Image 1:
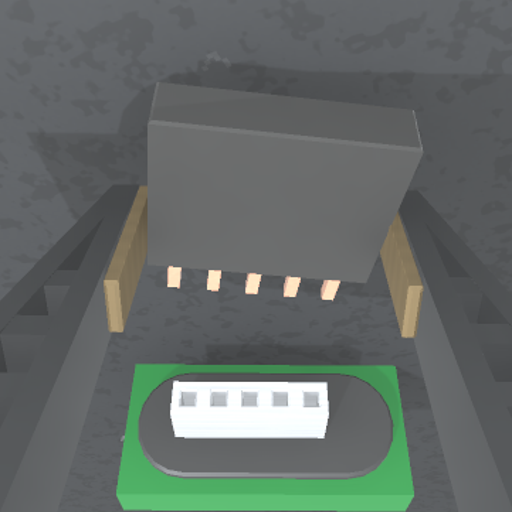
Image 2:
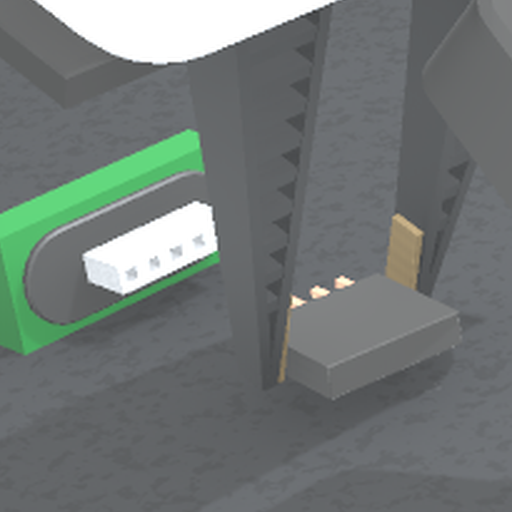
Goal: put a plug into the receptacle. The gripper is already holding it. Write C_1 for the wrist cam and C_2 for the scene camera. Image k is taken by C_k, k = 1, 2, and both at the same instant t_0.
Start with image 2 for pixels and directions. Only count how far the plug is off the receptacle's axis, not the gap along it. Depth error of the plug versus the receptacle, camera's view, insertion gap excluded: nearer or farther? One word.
farther
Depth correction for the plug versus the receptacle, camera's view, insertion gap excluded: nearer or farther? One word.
nearer
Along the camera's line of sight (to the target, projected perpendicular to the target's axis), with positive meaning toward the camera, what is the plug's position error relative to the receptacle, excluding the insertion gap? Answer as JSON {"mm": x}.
{"mm": -0.7}
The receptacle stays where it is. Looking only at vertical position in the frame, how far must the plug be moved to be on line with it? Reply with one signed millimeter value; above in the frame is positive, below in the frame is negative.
+1.3 mm
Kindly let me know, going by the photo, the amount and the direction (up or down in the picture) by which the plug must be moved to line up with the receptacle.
Up, 1.3 mm
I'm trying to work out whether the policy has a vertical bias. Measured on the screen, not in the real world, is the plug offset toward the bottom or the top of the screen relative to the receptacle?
Bottom
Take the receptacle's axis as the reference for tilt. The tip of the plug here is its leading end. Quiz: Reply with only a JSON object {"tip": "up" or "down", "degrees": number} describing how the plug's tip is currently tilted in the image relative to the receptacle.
{"tip": "up", "degrees": 4.3}
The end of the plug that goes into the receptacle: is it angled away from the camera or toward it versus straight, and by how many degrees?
Away from the camera, 5.2°
